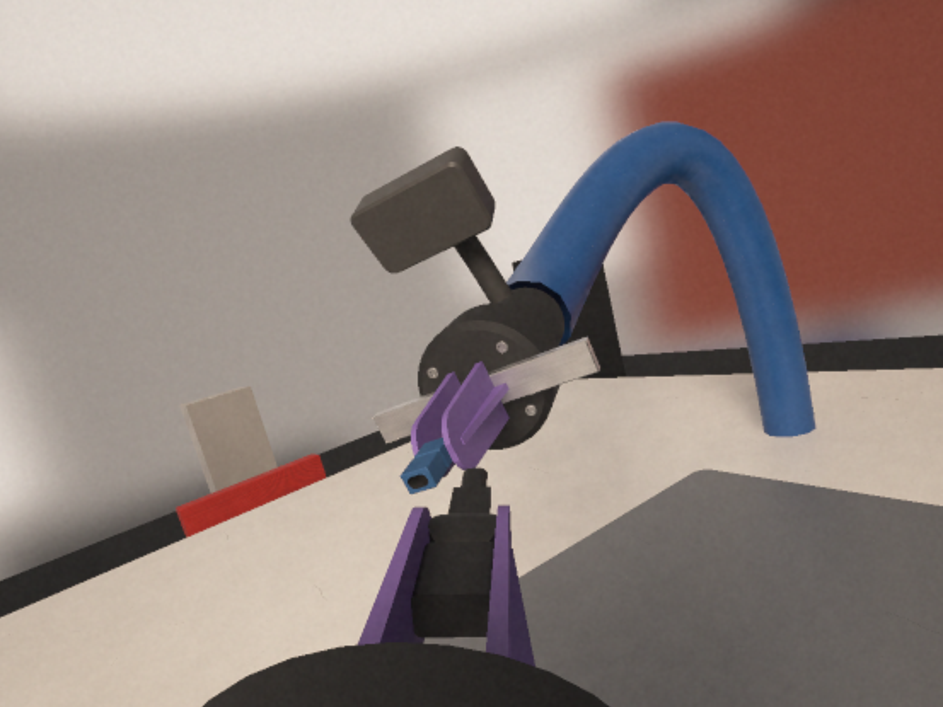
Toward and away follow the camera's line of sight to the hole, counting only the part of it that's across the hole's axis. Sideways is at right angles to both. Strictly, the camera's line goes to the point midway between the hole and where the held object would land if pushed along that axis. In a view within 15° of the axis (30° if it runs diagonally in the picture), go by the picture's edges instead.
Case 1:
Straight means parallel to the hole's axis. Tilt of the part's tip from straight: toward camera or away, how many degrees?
Away, 8°
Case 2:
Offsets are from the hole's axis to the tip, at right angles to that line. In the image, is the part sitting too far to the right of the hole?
Yes
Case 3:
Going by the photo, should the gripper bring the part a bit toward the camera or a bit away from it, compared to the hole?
A bit away from the camera, 30.9 mm.
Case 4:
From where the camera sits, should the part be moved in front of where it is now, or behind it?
behind
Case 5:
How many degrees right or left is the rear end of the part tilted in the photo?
9° right.
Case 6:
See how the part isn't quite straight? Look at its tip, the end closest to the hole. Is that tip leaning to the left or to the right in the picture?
Left
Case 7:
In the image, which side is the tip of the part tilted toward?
Left
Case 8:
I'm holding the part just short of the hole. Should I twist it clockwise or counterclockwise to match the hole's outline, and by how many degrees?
Counterclockwise, 23 degrees.
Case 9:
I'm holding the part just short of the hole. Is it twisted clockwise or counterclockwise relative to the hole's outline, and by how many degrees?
Clockwise, 23 degrees.
